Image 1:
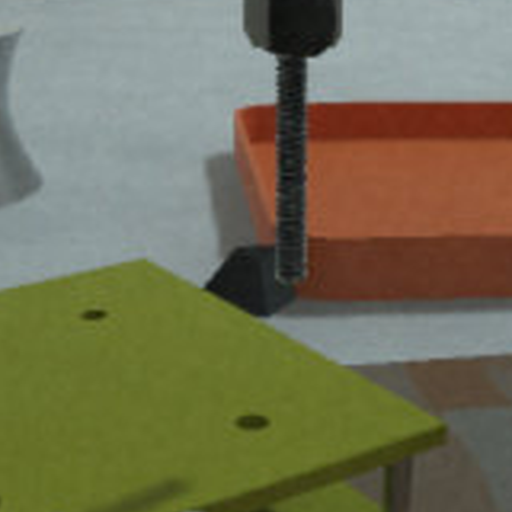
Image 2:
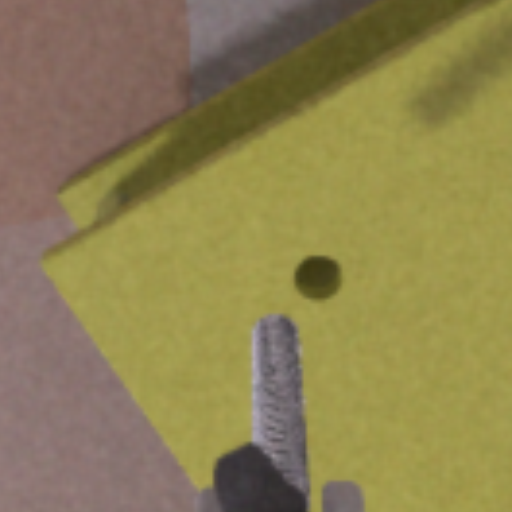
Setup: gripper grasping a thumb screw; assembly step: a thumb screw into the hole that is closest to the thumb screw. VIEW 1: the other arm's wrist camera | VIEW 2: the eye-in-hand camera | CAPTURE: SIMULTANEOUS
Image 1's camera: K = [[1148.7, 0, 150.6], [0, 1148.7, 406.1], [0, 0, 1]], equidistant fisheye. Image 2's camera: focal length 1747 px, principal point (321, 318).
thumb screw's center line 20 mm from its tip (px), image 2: (278, 426)
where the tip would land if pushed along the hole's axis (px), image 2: (268, 243)
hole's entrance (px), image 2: (318, 278)
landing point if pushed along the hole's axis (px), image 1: (289, 433)
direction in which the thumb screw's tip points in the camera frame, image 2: [-0.04, -0.41, 0.91]
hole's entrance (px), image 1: (252, 422)
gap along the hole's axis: 26 mm
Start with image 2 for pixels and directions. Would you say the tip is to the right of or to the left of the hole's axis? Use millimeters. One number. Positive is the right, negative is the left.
-5
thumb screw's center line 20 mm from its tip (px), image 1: (291, 149)
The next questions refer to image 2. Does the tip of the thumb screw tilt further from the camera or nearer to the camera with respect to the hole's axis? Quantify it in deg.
nearer, 1.1°
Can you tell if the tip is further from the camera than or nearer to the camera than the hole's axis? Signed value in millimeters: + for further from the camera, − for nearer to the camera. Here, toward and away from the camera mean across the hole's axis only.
-5
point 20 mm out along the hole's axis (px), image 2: (328, 347)
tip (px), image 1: (290, 278)
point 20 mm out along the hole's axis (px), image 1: (251, 308)
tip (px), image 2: (275, 334)
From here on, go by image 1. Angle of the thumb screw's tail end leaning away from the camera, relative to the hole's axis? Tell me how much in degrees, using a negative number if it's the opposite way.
+1.3
